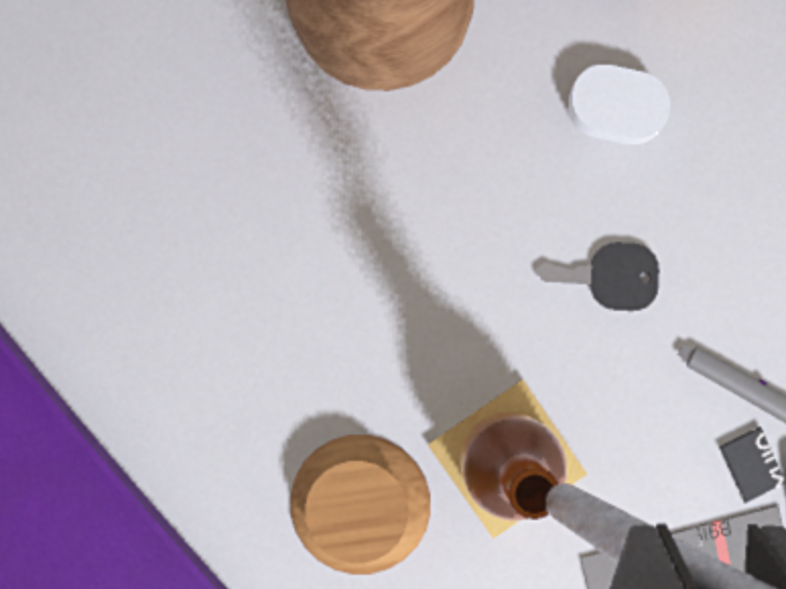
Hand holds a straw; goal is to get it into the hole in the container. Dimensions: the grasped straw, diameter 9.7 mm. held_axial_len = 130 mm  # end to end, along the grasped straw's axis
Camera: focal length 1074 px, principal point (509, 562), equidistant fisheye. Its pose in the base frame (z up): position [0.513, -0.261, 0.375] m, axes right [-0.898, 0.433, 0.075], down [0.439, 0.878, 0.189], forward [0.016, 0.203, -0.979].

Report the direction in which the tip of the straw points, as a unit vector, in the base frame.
[0.08, -0.03, -1.00]
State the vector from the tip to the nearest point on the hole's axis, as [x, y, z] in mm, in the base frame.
[5.3, -3.0, 0.0]
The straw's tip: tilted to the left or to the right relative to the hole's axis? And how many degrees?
Left, 4.8°
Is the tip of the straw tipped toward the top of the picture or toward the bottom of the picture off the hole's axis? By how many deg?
Down, 0.4°
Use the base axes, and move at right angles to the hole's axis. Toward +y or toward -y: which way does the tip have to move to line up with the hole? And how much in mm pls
-y, 3.0 mm
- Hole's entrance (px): (534, 494)
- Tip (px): (565, 502)
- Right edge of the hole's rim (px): (554, 494)
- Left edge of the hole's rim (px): (515, 494)
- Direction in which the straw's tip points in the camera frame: [-0.16, -0.18, 0.97]
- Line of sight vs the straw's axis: 14.1°
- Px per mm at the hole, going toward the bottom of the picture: 3.8
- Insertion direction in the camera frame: [-0.07, -0.19, 0.98]
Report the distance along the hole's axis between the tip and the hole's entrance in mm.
Can't tell exactly when looking along the axis: roughly 0 to 27 mm. A side view would settle it.
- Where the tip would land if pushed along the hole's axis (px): (558, 495)
